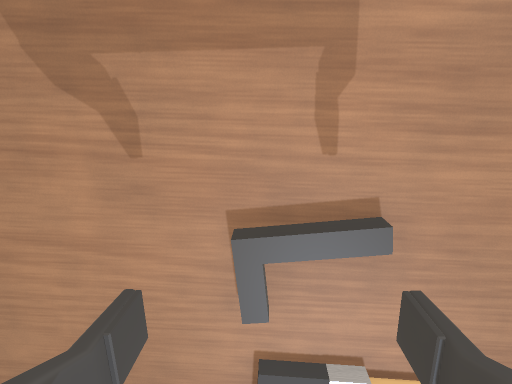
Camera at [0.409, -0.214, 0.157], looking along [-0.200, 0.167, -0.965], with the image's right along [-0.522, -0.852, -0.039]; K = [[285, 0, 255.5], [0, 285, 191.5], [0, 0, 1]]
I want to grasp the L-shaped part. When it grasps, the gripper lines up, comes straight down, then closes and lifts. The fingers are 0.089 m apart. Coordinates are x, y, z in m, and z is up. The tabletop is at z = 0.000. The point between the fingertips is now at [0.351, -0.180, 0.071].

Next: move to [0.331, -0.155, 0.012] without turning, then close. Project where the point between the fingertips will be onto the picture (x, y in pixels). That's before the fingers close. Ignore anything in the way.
[250, 289]

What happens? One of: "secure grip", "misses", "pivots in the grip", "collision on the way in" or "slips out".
secure grip
